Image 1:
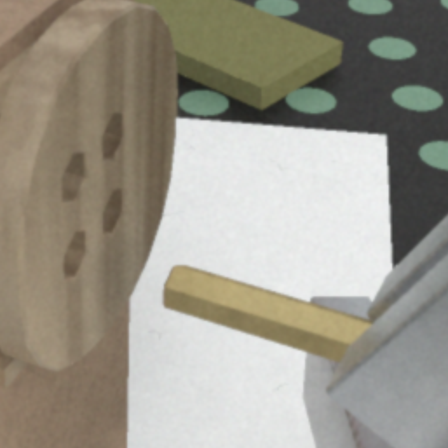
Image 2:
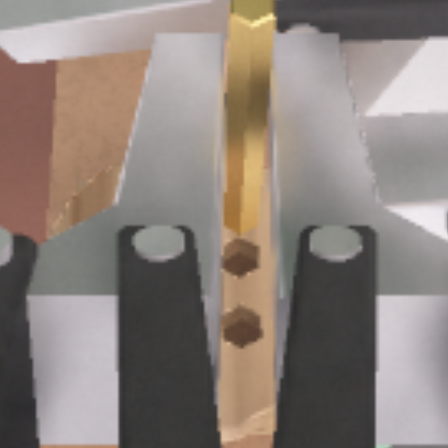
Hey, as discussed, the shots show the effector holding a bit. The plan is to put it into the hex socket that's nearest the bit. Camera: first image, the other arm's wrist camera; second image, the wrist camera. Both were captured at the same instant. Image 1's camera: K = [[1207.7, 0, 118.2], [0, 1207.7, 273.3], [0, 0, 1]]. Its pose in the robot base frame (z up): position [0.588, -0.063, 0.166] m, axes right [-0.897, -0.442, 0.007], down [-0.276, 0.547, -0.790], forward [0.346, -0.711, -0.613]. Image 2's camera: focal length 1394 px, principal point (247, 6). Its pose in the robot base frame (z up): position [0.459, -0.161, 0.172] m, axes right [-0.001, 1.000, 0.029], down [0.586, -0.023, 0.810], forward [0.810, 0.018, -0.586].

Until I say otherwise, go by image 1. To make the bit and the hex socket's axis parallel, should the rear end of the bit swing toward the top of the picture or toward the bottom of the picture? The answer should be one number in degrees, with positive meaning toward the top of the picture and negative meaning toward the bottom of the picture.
0
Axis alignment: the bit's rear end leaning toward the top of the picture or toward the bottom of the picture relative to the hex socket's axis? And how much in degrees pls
0 deg
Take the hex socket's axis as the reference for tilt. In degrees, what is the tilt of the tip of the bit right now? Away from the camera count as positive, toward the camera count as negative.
+2°
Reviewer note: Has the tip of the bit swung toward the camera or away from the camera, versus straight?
The tip has swung 2° away from the camera.
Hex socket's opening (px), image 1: (76, 255)
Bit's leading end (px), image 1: (171, 285)
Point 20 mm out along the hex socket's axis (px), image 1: (241, 305)
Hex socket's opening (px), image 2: (239, 256)
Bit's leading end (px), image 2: (239, 217)
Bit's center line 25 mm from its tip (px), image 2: (245, 124)
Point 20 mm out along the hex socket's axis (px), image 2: (238, 188)
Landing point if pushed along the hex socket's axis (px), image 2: (240, 256)
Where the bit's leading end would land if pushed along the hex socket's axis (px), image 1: (75, 255)
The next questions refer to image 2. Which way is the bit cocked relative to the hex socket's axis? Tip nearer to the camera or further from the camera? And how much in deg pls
Further, 1 deg
